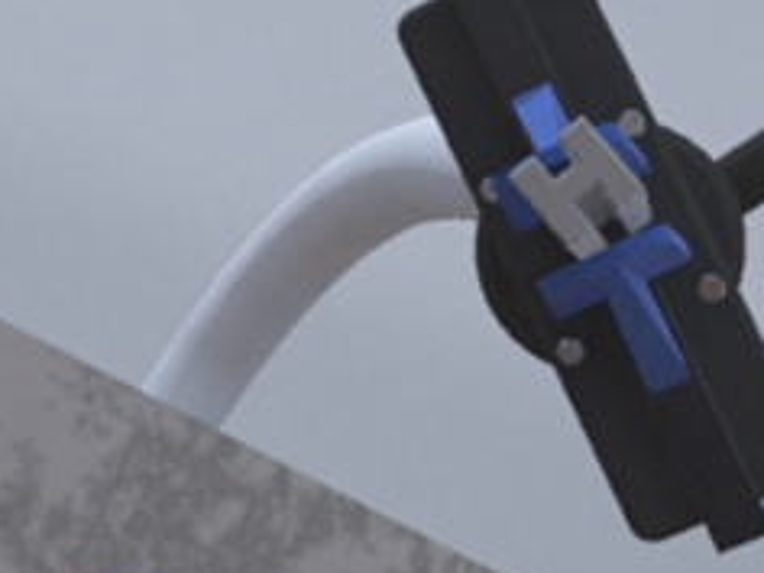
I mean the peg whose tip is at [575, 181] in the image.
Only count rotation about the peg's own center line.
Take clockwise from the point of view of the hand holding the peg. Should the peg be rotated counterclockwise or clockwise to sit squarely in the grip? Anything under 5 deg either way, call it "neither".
counterclockwise
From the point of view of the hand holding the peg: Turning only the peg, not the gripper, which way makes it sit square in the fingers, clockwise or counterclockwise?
counterclockwise
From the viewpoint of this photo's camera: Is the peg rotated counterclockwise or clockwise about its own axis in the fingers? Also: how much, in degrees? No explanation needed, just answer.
counterclockwise, 14 deg
